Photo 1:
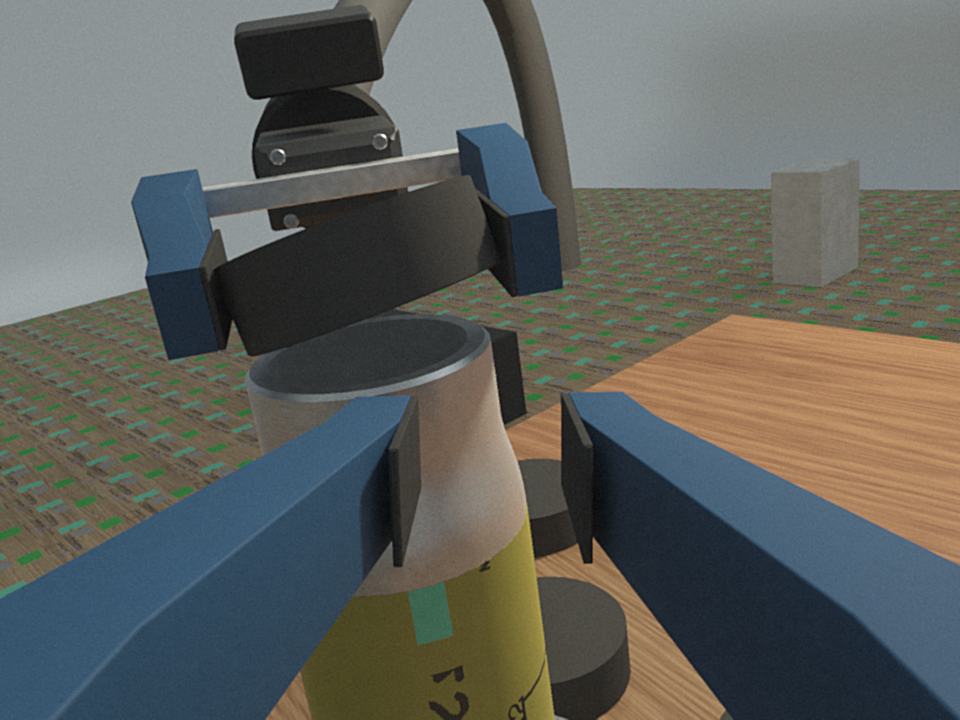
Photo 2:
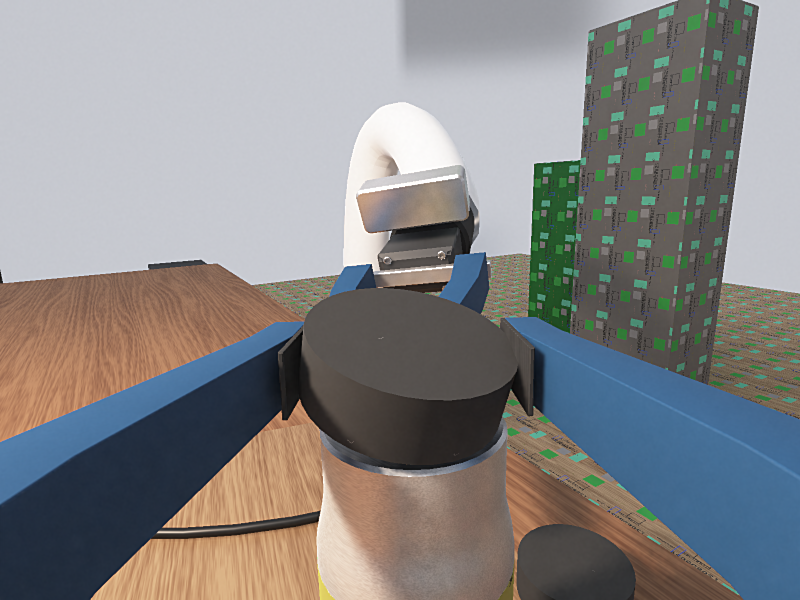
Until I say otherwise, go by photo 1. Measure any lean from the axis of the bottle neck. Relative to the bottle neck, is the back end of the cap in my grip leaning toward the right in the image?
No
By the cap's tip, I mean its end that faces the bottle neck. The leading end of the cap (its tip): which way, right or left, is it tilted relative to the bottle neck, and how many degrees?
Right, 11°
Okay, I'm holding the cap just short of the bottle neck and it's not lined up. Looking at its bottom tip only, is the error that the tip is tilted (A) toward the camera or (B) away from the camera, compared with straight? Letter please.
A
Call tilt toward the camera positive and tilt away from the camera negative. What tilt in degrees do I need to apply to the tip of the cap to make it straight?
-11°
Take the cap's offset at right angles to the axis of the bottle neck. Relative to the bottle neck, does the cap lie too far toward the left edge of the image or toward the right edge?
It lies too far toward the right edge.
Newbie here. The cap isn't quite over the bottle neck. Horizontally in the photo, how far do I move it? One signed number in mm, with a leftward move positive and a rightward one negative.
+3 mm
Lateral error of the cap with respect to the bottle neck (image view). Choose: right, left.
Right
